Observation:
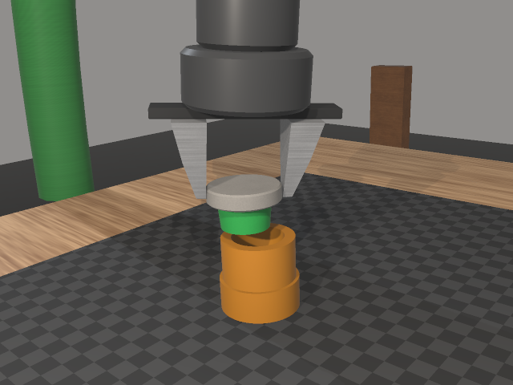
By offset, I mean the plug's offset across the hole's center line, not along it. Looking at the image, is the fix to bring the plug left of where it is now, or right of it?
The fix is to bring it right.

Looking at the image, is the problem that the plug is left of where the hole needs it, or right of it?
It's left of it.

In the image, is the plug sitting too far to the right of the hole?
No
